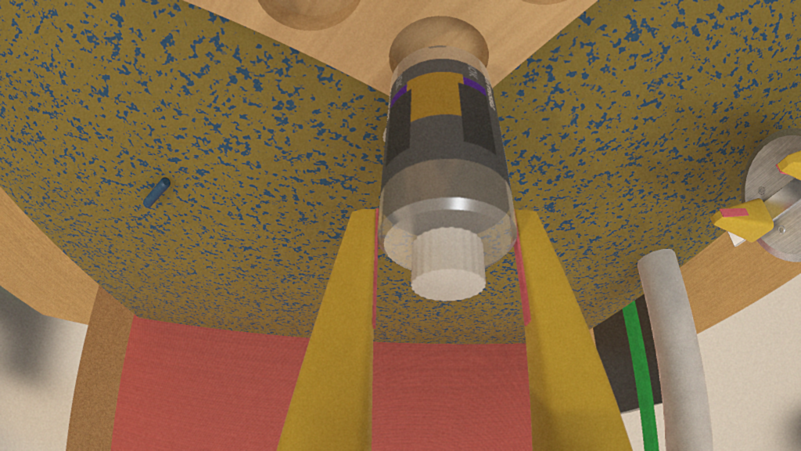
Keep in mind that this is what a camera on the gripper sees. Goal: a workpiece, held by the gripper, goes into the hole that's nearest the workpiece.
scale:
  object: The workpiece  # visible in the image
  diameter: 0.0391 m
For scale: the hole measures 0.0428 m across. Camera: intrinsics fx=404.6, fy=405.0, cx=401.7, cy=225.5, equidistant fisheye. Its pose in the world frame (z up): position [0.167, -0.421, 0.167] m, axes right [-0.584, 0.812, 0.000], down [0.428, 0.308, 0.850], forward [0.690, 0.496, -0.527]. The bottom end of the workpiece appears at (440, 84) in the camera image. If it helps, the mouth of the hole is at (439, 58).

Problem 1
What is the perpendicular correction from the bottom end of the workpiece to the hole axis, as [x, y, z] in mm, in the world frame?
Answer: [-0.3, 0.6, 0.0]
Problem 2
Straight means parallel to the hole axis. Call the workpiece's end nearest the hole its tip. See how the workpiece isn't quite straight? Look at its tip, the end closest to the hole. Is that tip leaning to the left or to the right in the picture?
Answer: Right
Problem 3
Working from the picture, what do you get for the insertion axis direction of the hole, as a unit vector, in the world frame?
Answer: [0.00, 0.00, -1.00]
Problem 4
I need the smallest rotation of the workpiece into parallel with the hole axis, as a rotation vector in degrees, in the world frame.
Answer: [-3, 0, 0]
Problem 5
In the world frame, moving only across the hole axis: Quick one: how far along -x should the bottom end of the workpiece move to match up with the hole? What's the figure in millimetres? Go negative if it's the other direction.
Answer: 0.3
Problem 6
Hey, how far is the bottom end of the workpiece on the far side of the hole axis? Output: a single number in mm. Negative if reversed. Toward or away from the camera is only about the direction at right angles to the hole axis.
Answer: -0.2
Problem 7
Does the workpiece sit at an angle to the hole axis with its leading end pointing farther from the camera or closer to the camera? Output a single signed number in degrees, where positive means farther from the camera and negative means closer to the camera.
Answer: 2
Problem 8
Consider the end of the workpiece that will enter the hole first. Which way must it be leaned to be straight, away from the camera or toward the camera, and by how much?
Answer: Toward the camera, 2°
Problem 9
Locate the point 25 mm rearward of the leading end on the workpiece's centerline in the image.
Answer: (442, 127)
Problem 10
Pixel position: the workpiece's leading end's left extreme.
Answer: (396, 89)
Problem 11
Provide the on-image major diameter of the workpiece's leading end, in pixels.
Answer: 89
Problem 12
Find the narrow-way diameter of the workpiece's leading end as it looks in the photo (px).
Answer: 70
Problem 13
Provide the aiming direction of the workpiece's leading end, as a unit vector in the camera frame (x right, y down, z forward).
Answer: [0.04, -0.83, 0.56]
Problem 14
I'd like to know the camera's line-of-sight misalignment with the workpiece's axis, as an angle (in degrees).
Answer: 36
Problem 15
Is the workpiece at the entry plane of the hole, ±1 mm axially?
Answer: no
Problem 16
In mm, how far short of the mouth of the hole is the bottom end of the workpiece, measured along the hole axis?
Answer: 18.5 mm
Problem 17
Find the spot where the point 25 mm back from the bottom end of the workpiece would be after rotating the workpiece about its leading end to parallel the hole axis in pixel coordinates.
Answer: (445, 128)
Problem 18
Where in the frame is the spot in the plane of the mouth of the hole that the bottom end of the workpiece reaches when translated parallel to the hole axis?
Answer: (437, 58)
